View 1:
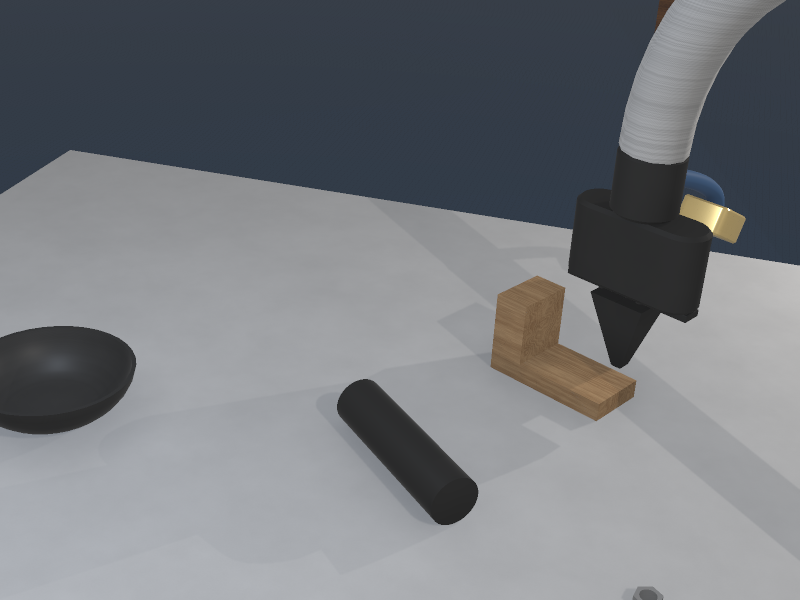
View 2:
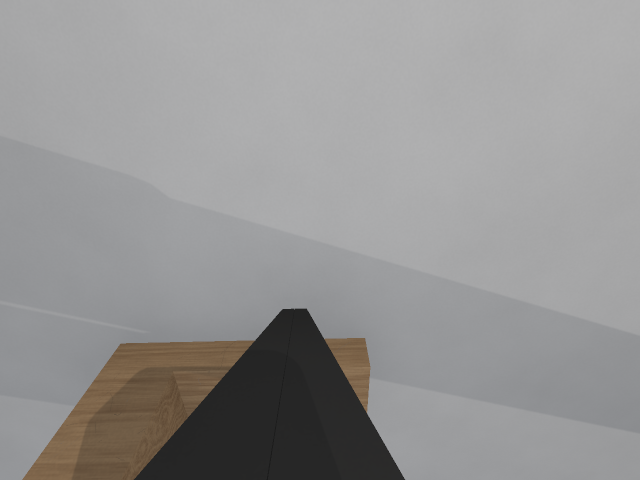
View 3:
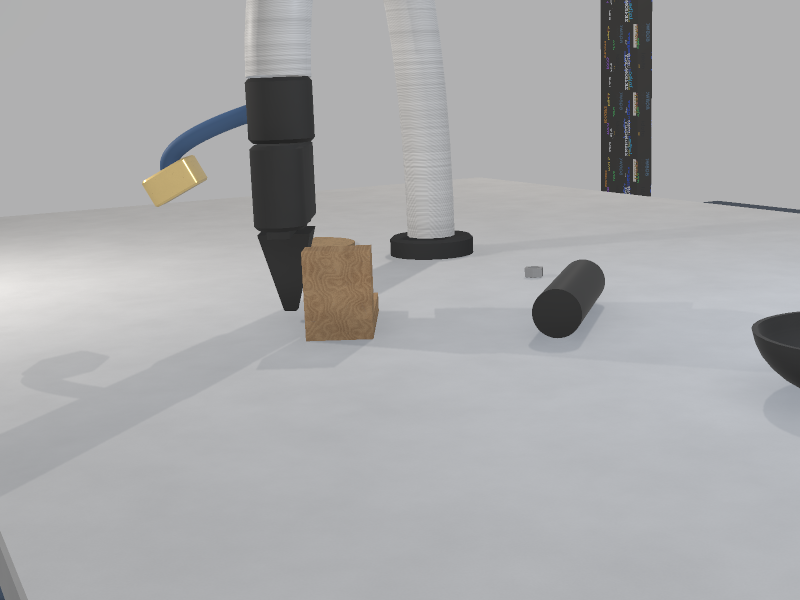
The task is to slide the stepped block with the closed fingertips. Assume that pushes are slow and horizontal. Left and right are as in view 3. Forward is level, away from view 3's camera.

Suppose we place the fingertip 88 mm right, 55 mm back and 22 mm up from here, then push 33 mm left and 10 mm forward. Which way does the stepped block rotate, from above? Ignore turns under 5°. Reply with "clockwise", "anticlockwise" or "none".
none
